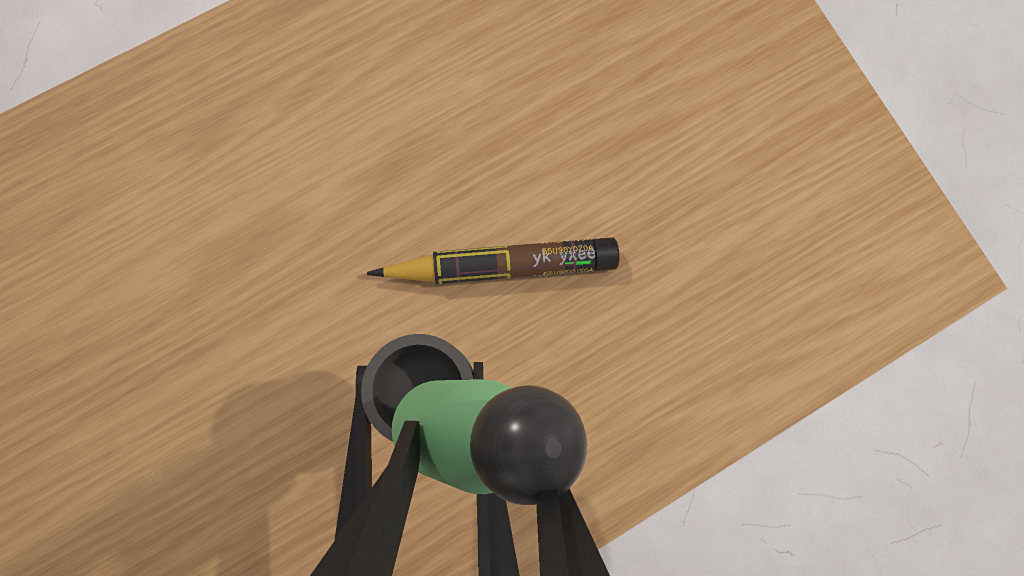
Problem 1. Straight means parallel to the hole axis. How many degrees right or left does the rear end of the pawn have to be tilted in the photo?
19° left.
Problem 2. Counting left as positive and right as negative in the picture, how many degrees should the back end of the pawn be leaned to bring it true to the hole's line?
19°
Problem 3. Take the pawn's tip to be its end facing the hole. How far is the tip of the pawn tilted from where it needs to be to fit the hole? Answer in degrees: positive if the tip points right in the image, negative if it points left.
-19°
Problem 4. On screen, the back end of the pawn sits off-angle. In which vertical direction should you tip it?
Up
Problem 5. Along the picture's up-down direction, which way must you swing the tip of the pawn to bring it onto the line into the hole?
Downward
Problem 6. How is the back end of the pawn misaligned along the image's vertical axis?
Tilted down
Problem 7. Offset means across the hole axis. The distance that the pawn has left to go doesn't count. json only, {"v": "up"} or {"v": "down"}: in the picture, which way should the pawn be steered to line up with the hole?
{"v": "up"}
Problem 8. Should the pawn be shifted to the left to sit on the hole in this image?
Yes
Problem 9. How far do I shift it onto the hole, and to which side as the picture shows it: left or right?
6.7 mm to the left
